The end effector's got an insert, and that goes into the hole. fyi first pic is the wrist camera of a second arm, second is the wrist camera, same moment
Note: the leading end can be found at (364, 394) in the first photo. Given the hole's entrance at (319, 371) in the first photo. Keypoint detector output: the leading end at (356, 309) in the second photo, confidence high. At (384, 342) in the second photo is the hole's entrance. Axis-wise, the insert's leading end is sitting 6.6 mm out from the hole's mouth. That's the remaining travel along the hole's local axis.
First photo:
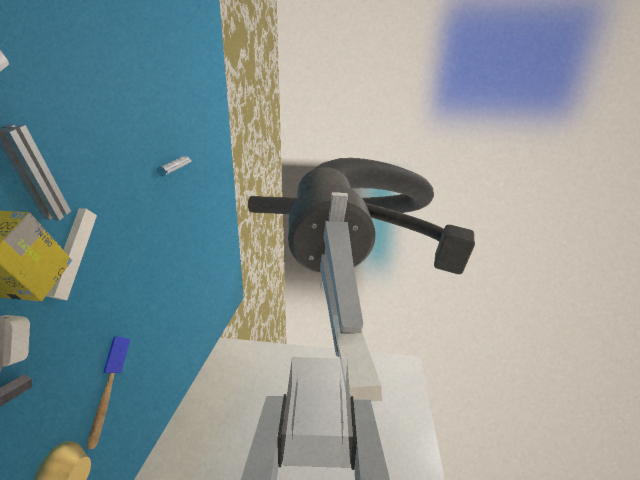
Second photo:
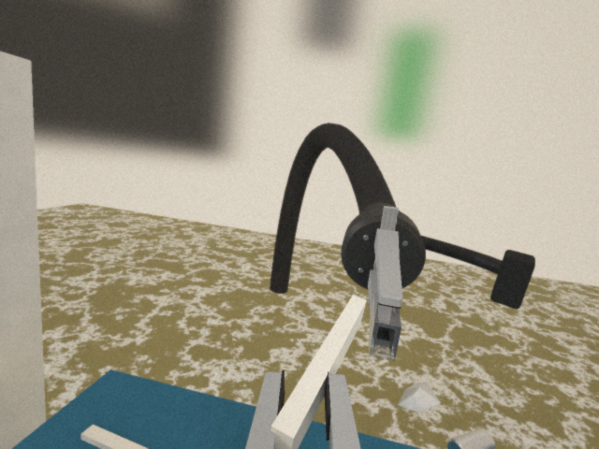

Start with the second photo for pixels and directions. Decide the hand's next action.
Tilt the insert's back end 13° to the right, pivoting on its leading end. Turn it 5° anticlockwise, as seen from its back end. Move the insert 15.5 mm to the right and 23.5 mm away from the viewer. Then slide it straight in.
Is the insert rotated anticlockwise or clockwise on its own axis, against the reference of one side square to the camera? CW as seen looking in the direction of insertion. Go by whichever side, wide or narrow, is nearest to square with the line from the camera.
Anticlockwise
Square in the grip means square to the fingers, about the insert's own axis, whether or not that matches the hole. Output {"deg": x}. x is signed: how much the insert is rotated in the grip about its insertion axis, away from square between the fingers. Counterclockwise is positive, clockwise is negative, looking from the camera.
{"deg": -9}
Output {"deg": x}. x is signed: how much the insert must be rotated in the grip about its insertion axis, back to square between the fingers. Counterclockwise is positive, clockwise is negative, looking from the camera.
{"deg": 9}
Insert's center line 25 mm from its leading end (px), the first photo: (357, 366)
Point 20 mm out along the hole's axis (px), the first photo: (320, 341)
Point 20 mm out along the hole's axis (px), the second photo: (385, 365)
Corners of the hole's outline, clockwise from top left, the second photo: (378, 327), (395, 330), (390, 356), (373, 353)
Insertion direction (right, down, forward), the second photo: [0.21, -0.27, 0.94]
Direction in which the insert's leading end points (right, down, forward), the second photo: [0.43, -0.28, 0.86]
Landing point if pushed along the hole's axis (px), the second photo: (357, 303)
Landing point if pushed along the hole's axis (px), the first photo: (366, 406)
